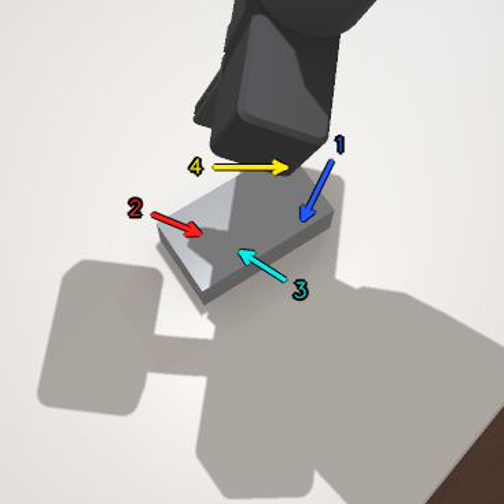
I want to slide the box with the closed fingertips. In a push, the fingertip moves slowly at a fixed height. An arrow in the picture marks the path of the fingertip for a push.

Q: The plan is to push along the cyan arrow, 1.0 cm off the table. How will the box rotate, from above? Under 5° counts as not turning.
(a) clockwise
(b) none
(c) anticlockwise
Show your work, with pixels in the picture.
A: The push goes from (284, 279) to (241, 252).
In the picture, it goes mostly left.
The center of mass is at (245, 225).
The push's line passes below the center of mass.
Pushing left, below the center of mass, turns it clockwise.
Answer: a
